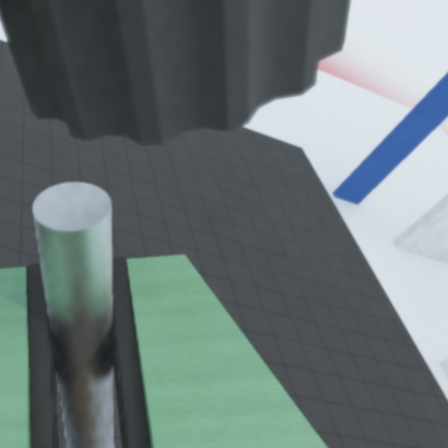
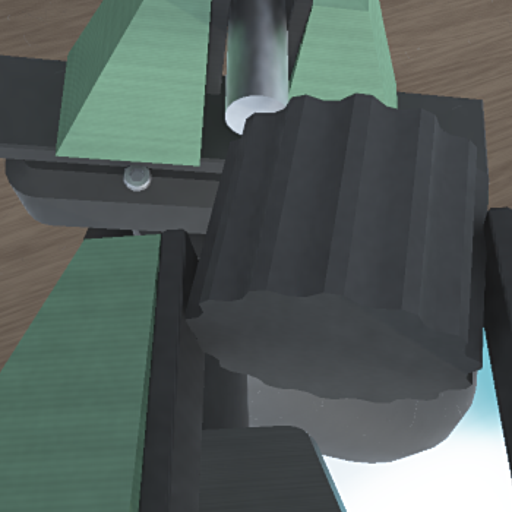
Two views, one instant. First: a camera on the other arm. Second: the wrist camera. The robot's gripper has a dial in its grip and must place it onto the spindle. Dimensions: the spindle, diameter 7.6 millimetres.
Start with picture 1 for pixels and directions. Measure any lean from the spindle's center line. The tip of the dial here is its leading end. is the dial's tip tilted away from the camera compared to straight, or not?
yes
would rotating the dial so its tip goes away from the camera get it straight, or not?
no
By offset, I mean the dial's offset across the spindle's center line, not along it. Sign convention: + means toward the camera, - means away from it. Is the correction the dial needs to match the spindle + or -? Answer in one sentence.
The correction is +.
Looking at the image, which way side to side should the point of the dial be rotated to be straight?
Left
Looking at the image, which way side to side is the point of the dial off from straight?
Right
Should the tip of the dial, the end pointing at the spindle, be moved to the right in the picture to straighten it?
No
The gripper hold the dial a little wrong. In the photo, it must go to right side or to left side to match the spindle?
Left side
